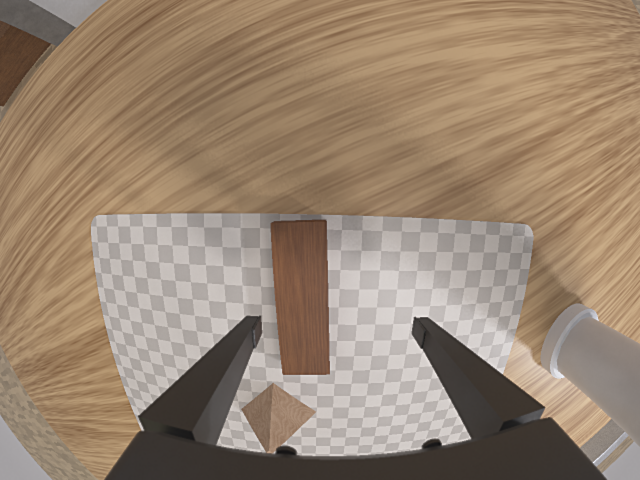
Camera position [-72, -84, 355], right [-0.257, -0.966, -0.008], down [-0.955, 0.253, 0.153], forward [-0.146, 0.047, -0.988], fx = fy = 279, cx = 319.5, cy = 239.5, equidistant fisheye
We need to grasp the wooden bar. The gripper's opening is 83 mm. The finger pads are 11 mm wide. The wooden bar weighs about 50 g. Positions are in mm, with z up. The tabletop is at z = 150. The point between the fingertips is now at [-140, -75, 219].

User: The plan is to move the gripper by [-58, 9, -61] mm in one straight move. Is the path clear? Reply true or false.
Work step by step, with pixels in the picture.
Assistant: Path of the gripper's tip: [338, 326] to [340, 356]
Height above the table: 69 mm to 9 mm
After 72 mm, a finger hits the wooden bar at [285, 357].
Answer: false

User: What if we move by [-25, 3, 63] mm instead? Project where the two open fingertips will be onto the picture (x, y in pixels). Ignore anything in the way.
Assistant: [246, 444] and [450, 438]

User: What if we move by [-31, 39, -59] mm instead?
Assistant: [244, 335] and [347, 339]

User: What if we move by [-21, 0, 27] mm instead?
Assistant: [265, 383] and [431, 380]

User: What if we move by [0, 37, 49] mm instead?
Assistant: [166, 382] and [359, 401]

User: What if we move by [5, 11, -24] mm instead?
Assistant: [251, 303] and [384, 306]

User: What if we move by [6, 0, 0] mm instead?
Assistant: [258, 314] and [410, 315]

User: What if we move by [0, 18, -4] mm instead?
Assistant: [234, 326] and [380, 331]
